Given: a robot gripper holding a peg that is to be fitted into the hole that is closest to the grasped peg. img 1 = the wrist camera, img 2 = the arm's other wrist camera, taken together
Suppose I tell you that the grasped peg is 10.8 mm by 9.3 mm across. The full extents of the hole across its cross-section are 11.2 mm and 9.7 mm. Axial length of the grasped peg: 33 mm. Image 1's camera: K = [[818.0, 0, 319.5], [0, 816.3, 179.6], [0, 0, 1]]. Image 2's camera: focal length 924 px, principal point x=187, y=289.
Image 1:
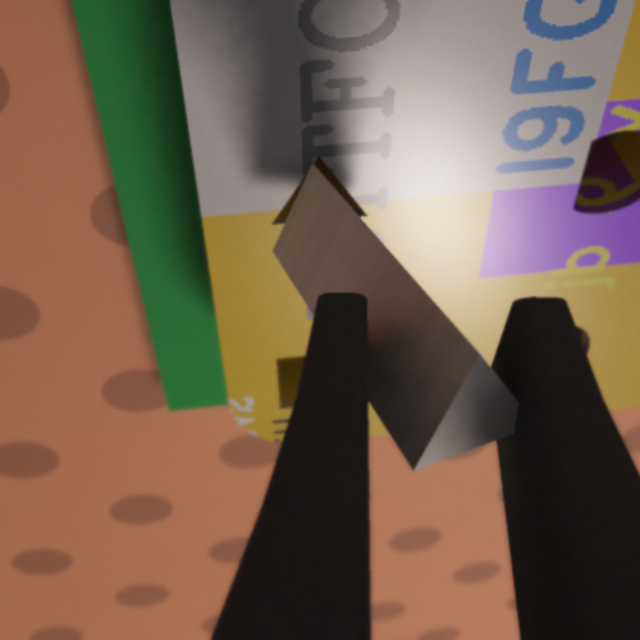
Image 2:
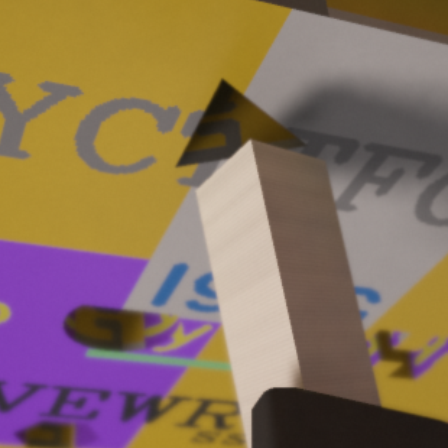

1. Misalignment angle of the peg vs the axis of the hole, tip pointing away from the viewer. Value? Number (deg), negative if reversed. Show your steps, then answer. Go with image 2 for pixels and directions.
If it were straight, the peg would be seen about 53° from end-on
It's seen about 73° from end-on
Its rear end leans 73 - 53 = 20° away from the viewer, so its tip points toward the viewer
Final answer: -20
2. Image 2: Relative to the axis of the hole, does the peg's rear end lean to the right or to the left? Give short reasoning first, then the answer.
Tip at x=257, y=164
10 mm back along its center line: x=283, y=288
If it were straight, that would be at x=269, y=274
The difference has a component of 13.3 px to the right
At about 13.5 px/mm, that's 13.3 / 13.5 = 1.0 mm
Its rear end leans asin(1.0 / 10) = 6° that way, so its tip points to the left
Final answer: right
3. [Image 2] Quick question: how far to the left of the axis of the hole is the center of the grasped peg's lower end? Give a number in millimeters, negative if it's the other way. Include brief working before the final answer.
Tip at x=257, y=164, hole at x=235, y=132
Gap along the axis ≈ 3.5 mm
Pushed straight in, it lands at x=253, y=129
Its miss has a component of 18.4 px to the right
Scale that way ≈ 12.52 px/mm
Offset = 18.4 / 12.52 = 1.5 mm
Final answer: -1.5
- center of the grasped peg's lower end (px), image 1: x=316, y=214
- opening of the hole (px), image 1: x=319, y=200
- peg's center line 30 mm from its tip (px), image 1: x=457, y=392
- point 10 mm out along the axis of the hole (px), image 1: x=331, y=265
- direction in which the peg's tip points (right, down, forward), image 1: [-0.37, -0.43, 0.83]
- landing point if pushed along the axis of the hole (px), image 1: x=312, y=192
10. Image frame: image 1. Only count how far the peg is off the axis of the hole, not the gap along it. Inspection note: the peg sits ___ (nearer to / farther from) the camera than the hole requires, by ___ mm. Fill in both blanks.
Nearer to, 1.4 mm
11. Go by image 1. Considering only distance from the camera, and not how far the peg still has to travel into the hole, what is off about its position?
It is too close to the camera
